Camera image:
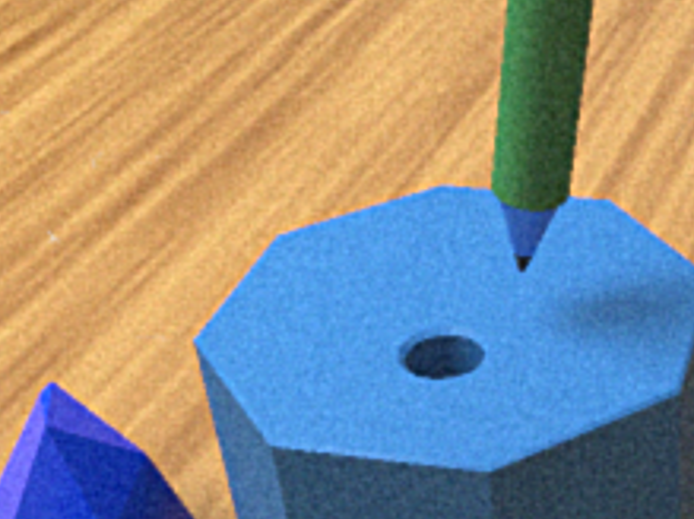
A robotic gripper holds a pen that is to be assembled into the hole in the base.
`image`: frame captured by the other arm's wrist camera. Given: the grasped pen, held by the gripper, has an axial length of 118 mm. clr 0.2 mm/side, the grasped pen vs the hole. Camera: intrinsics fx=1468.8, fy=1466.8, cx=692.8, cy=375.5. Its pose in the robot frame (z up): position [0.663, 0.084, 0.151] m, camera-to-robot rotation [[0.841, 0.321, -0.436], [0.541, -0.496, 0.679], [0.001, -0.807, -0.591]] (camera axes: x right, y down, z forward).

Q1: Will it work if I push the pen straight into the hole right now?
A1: No. Tilt the pen's rear end 9° left and 4° farther from the camera, pivoting on its leading end. Shift the pen 11.1 mm left and 6.2 mm closer to the camera. Then push it straight in.
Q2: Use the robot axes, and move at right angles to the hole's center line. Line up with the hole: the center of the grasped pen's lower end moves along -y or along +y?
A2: -y
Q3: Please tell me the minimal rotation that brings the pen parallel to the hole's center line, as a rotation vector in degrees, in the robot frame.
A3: [3, -9, 0]
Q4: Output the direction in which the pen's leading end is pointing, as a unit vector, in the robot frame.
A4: [-0.16, -0.05, -0.99]
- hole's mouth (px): (444, 351)
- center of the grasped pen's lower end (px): (521, 269)
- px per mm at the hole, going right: 7.8
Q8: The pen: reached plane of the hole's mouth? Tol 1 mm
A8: no
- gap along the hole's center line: 7.7 mm
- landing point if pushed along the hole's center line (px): (525, 317)
